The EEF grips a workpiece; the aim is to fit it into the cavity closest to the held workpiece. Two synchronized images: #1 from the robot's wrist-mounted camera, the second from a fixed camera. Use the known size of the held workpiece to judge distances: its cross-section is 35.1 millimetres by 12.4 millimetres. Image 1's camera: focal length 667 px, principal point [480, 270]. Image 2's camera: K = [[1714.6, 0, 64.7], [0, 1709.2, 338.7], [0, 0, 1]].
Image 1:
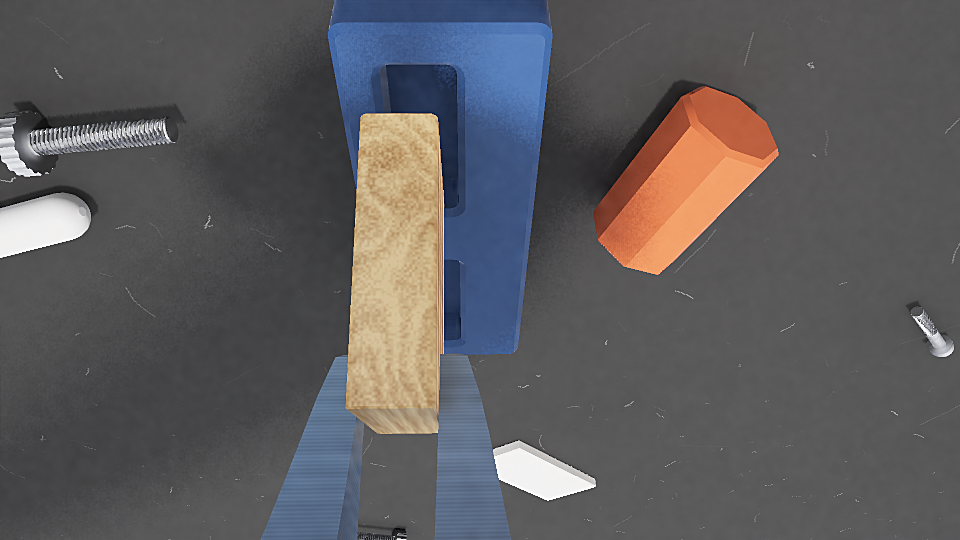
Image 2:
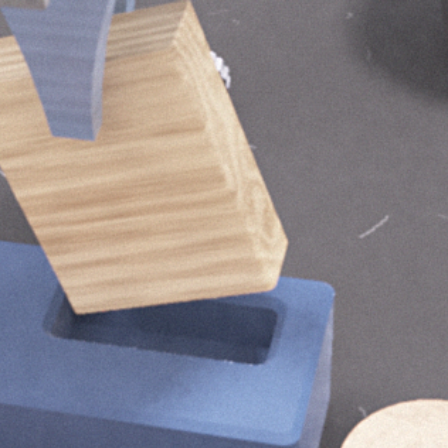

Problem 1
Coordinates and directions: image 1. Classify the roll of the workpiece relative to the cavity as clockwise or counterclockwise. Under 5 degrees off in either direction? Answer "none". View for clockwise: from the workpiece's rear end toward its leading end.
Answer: none
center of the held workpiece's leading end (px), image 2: [180, 277]
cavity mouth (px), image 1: [423, 149]
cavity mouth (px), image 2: [164, 317]
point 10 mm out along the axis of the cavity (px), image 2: [162, 272]
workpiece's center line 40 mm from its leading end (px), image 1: [402, 382]
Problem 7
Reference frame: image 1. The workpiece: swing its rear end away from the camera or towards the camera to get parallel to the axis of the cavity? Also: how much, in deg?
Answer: towards, 19 degrees
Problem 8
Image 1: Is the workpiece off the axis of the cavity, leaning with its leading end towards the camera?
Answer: yes
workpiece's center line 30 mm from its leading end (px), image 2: [113, 132]
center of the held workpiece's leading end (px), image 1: [407, 165]
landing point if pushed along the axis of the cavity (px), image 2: [181, 308]
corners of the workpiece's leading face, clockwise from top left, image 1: [359, 112], [437, 112], [444, 205], [384, 205]
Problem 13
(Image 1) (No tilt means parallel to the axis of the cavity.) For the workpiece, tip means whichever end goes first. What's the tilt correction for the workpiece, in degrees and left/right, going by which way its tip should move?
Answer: 2° right
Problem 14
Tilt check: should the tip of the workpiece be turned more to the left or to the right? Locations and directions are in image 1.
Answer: right
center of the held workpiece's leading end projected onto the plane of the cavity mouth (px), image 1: [409, 140]
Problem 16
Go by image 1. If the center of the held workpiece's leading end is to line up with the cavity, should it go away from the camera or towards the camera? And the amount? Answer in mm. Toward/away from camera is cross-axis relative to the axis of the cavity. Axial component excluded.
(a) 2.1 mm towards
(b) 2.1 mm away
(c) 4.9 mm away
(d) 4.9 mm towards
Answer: b
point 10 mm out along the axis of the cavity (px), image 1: [421, 186]
